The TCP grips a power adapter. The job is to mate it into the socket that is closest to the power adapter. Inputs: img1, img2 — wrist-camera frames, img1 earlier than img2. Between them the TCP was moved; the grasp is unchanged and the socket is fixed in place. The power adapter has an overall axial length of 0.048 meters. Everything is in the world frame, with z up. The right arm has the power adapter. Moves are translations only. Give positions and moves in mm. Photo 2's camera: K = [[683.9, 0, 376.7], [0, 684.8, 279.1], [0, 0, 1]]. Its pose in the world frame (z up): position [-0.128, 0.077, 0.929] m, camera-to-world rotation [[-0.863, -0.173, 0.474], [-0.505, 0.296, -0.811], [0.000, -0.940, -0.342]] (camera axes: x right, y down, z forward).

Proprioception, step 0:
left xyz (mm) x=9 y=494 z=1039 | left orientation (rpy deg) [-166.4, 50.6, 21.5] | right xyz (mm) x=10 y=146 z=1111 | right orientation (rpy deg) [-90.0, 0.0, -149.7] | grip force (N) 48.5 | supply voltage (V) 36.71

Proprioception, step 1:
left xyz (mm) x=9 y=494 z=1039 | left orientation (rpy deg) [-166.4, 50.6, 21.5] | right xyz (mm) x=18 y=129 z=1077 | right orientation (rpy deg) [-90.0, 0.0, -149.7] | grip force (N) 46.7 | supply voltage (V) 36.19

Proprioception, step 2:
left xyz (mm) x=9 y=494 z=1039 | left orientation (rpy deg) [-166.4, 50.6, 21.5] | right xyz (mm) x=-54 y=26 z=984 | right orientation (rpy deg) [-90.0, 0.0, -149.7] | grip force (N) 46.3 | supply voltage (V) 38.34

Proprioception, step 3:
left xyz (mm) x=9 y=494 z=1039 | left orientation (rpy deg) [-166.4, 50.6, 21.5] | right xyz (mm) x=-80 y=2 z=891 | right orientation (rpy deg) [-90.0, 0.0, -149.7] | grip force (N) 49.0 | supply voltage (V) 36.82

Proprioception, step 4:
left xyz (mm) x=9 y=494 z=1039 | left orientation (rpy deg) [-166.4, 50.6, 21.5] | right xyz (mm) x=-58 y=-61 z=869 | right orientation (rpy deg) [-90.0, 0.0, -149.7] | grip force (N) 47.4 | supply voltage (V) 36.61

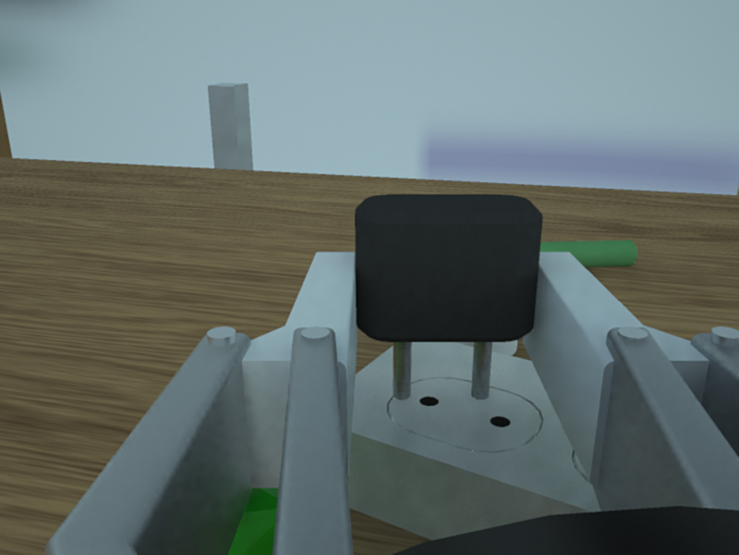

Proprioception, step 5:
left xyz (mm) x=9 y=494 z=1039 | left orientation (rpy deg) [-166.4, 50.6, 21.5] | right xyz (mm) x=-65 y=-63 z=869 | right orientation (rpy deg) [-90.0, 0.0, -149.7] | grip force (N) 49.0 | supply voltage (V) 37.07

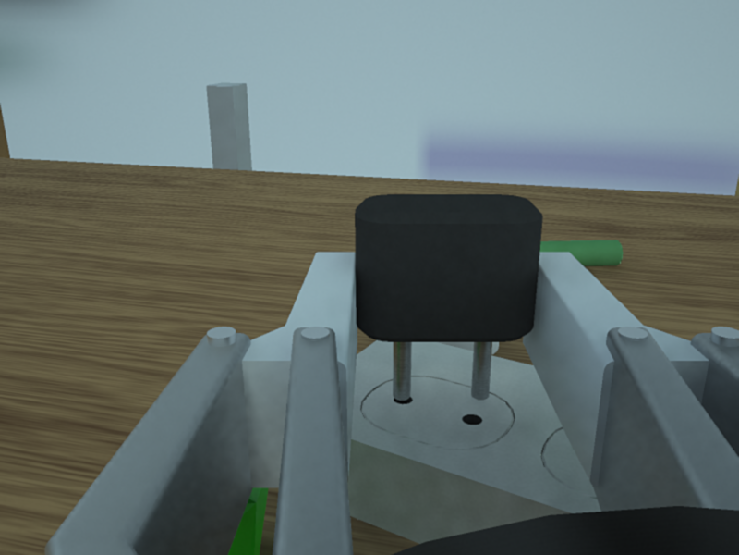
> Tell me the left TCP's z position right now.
1039
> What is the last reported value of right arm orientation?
[-90.0, 0.0, -149.7]
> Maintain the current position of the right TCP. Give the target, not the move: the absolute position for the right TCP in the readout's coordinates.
x=-65 y=-63 z=869
